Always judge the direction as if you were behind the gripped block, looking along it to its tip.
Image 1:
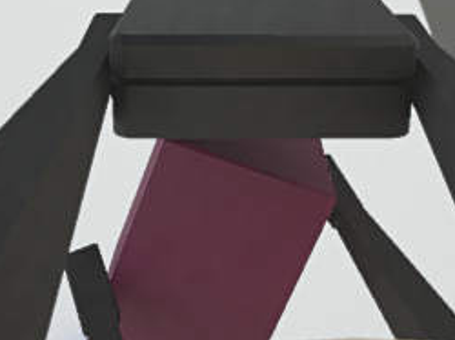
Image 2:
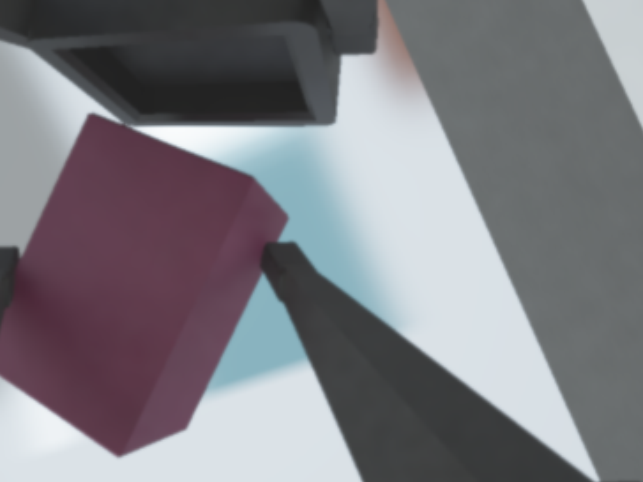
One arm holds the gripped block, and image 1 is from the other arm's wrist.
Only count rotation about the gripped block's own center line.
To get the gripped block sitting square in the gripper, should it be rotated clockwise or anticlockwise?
Clockwise

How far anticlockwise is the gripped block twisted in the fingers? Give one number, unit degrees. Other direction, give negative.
+29
